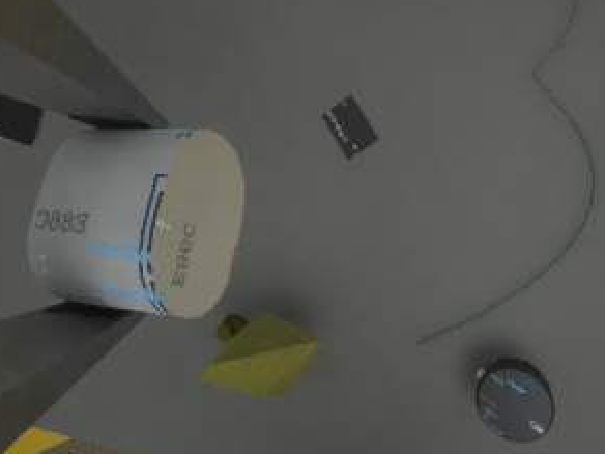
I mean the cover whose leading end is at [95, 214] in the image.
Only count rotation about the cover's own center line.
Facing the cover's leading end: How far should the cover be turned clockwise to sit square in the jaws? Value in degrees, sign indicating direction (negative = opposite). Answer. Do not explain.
14
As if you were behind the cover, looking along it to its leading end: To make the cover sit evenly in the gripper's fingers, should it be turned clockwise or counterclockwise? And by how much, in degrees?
14° counterclockwise
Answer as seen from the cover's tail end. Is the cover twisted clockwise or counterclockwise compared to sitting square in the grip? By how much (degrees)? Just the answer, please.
14° clockwise
